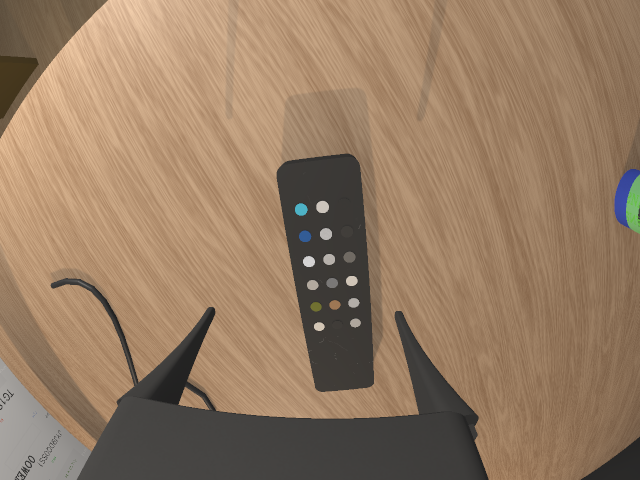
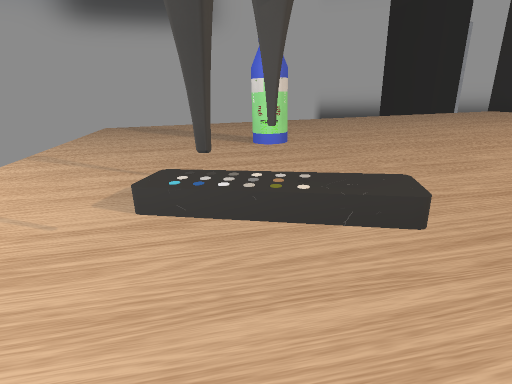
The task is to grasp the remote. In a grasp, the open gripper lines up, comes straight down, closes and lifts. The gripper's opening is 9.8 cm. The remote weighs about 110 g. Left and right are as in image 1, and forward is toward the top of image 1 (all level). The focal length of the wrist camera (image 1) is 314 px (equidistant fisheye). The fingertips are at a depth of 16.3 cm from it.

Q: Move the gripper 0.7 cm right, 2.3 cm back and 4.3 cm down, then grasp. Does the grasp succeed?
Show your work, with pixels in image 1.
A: Open fingertips: (247, 304) and (388, 306)
Their height above the table: 0.5 cm
Way in: clear.
The fingers overlap it by 1.4 cm from their tips.
Width at the pads: 4.5 cm
Once gripped, the pads press on it head-on.
Weight: about 110 g
Center of mass: (333, 292), 1.5 cm horizontally from the middle of where it's gripped
The pads can hold that.
Answer: Yes

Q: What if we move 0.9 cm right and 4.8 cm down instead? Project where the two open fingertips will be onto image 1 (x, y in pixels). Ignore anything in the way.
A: (249, 272) and (394, 273)

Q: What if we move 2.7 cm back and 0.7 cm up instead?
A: (219, 355) and (390, 359)

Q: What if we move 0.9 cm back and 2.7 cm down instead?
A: (229, 299) and (385, 302)
